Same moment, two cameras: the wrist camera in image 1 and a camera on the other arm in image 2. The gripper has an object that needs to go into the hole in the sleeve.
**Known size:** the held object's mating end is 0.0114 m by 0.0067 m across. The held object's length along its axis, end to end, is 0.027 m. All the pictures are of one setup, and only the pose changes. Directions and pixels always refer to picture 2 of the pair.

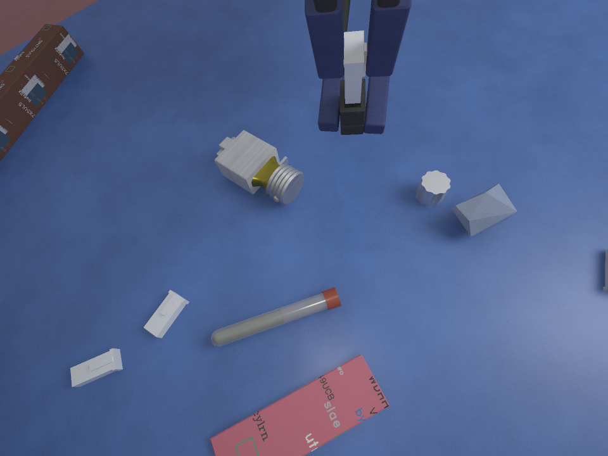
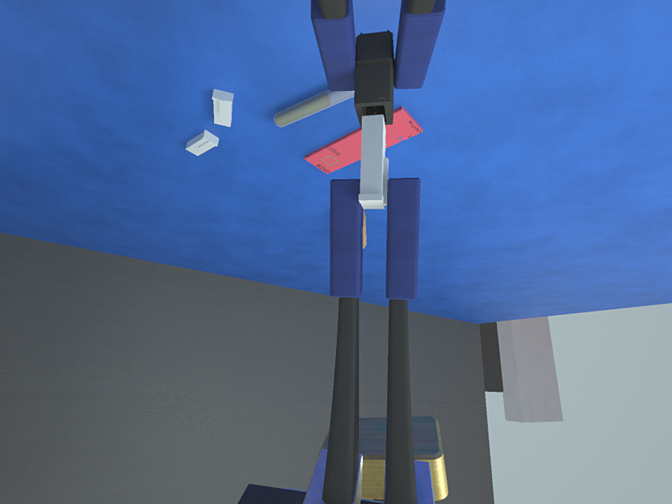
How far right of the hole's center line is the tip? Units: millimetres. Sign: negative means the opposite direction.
0.0
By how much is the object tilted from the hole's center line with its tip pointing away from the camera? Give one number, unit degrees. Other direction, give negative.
0
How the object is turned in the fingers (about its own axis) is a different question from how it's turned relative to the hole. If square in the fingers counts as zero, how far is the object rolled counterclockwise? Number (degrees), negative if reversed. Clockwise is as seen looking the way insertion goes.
2

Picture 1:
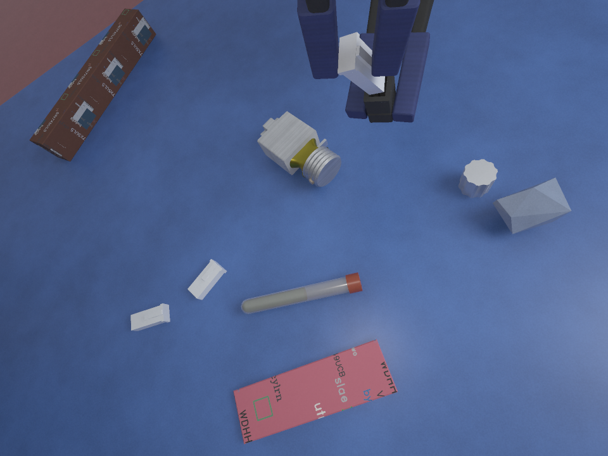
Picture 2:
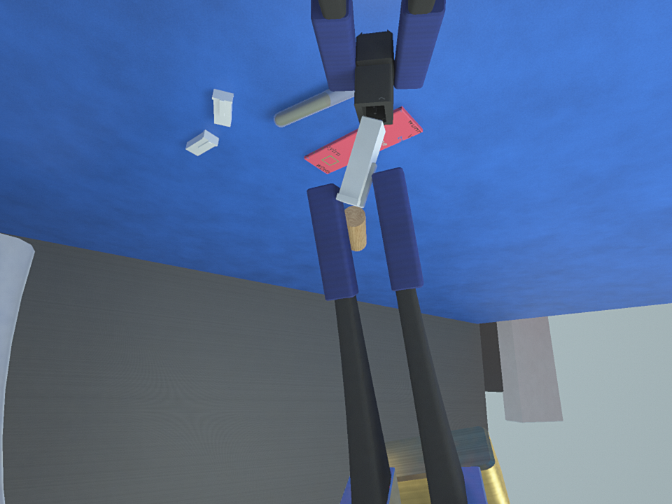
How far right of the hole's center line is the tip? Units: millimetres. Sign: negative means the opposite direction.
0.1
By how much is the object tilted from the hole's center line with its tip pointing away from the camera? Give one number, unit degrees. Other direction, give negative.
-10
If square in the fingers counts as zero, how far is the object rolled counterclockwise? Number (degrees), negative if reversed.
-2
